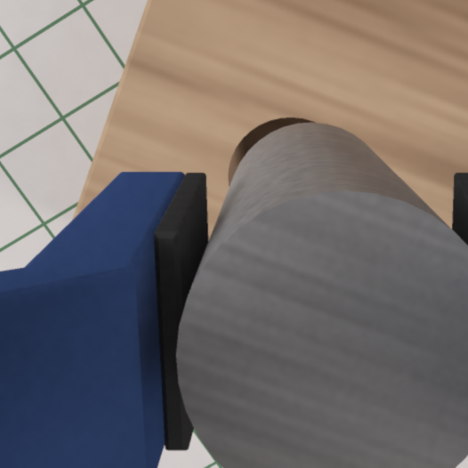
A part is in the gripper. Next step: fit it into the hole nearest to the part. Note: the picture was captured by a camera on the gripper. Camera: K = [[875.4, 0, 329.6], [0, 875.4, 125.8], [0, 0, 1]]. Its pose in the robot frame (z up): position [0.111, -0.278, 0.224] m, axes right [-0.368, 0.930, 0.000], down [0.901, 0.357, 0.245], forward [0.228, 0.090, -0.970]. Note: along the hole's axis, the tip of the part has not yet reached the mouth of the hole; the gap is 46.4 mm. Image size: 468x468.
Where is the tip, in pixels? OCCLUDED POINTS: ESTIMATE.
[310, 203]

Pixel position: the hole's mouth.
[291, 178]

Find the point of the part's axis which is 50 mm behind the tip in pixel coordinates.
[326, 278]

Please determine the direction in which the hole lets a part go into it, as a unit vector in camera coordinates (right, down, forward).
[0.00, -0.24, 0.97]

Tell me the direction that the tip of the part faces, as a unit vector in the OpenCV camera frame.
[-0.06, -0.08, 1.00]

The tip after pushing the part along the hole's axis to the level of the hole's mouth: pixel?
[315, 134]

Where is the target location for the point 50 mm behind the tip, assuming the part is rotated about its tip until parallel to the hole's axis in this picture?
[301, 349]

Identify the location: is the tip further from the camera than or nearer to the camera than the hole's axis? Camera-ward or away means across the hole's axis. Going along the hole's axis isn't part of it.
nearer

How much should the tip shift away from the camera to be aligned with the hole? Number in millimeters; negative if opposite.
+10.8

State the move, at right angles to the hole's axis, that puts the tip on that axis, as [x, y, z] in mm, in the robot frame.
[11.5, -1.3, 0.0]

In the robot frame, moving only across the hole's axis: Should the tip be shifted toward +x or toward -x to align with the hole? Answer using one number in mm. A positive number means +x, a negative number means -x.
+11.5

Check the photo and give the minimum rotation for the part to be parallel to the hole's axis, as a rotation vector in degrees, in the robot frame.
[0, 10, 0]

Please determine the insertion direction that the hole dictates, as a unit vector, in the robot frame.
[0.00, 0.00, -1.00]

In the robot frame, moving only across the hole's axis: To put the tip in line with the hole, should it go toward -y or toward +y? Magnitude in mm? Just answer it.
-y, 1.3 mm

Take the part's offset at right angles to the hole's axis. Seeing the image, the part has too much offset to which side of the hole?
The right

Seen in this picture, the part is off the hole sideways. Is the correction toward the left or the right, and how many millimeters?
Toward the left, 4.3 mm

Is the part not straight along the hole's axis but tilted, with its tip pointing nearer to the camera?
no

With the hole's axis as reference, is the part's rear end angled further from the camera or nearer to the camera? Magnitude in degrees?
nearer, 10 degrees

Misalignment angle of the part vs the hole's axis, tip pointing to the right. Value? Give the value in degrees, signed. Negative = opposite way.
-2

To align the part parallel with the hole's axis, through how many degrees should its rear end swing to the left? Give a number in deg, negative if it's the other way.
+2
